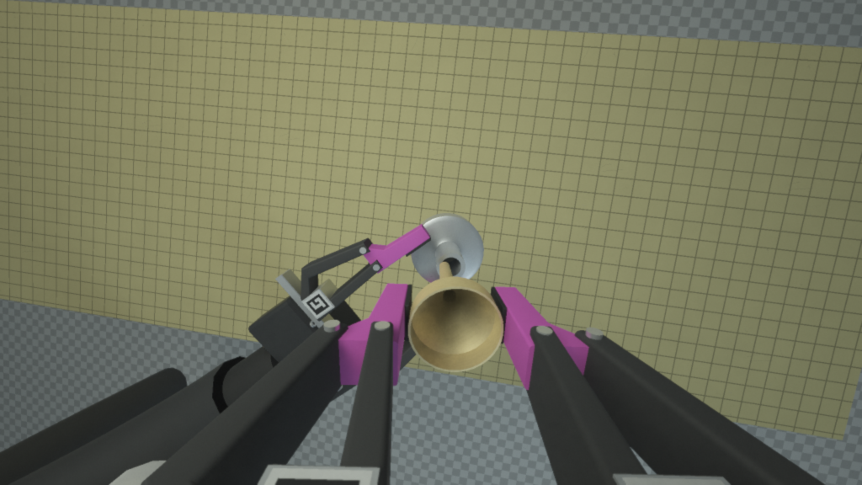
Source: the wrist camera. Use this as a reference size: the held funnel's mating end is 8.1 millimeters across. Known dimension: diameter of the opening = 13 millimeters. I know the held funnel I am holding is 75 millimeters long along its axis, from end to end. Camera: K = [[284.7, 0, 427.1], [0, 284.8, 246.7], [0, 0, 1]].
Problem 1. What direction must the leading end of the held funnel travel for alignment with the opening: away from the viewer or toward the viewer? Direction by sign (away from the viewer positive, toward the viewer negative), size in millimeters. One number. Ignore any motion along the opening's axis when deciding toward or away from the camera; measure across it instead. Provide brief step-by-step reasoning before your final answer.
Leading end at (444, 266), opening at (450, 266)
Gap along the axis ≈ 3.4 mm
Pushed straight in, it lands at (444, 265)
Its miss has a component of 3.2 px toward the viewer
Scale that way ≈ 1.49 px/mm
Offset = 3.2 / 1.49 = 2.1 mm
Answer: 2.1
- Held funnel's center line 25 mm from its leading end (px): (446, 281)
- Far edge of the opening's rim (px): (452, 276)
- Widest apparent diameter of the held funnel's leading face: 10 px
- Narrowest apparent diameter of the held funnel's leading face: 10 px
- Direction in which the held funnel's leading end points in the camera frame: [0.00, -0.25, 0.97]
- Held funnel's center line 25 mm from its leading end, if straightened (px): (446, 281)
